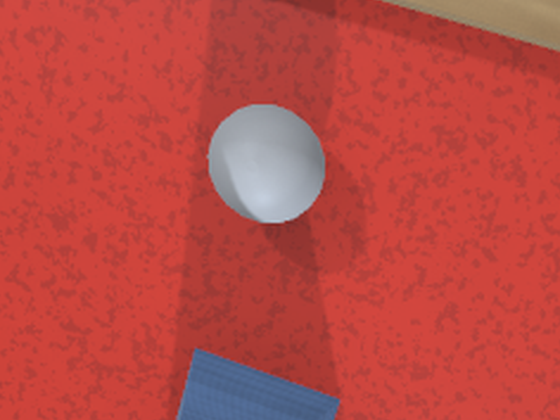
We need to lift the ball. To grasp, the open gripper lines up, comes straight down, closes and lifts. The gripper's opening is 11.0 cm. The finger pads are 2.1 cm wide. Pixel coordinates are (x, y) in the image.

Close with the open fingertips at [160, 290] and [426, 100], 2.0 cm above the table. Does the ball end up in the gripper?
Yes.
